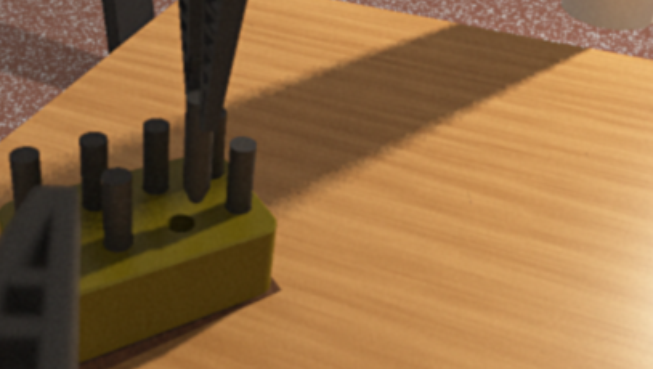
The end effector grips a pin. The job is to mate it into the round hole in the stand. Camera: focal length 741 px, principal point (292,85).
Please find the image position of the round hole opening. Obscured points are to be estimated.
(180,223)
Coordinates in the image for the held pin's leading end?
(196,199)
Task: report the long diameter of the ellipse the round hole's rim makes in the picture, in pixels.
29
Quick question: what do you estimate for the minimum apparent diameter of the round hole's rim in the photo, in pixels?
19
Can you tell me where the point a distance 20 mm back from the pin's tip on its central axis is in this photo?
(197,162)
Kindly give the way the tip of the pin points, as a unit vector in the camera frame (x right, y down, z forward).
[-0.10, 0.87, 0.49]
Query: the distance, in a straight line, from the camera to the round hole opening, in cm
33.9 cm
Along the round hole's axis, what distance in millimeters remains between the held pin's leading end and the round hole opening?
12 mm
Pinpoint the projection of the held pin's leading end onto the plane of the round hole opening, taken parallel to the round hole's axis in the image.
(195,220)
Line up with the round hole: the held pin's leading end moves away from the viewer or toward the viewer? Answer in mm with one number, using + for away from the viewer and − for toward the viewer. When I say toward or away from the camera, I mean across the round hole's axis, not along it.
-2
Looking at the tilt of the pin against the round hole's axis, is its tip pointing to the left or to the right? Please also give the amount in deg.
0.0 degrees
